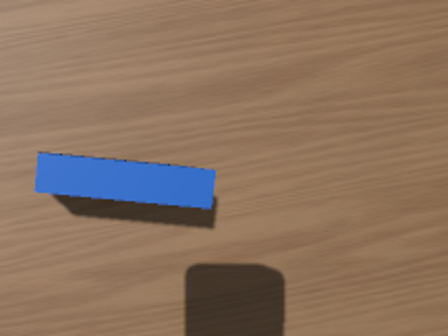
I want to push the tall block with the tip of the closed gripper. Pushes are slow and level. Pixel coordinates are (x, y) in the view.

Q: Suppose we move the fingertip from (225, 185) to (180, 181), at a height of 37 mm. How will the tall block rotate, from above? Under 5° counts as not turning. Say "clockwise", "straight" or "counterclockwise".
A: straight
